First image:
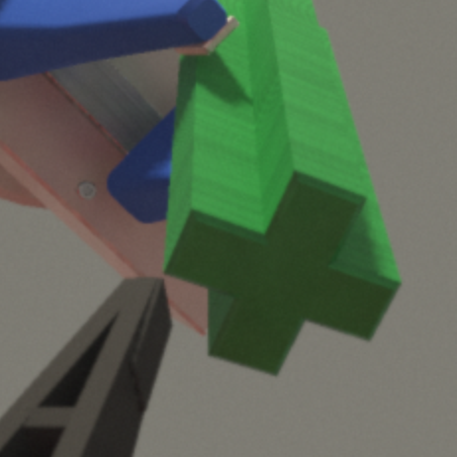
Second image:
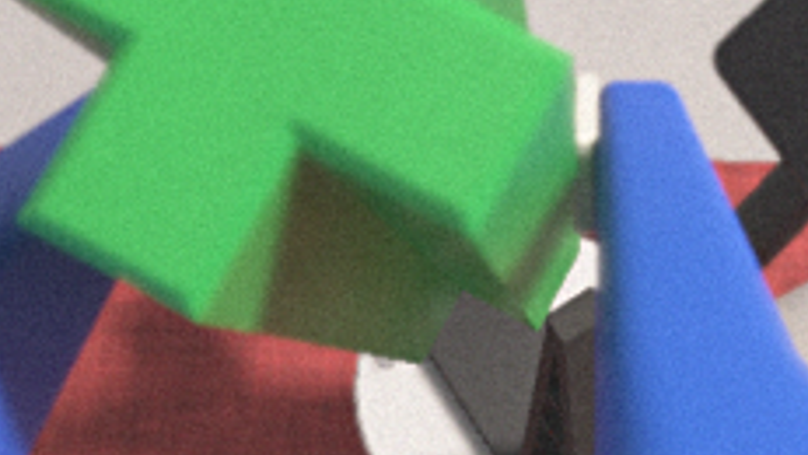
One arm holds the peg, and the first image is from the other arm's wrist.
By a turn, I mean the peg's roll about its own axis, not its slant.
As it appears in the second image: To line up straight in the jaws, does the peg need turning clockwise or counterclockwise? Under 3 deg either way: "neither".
counterclockwise
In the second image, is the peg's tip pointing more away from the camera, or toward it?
away
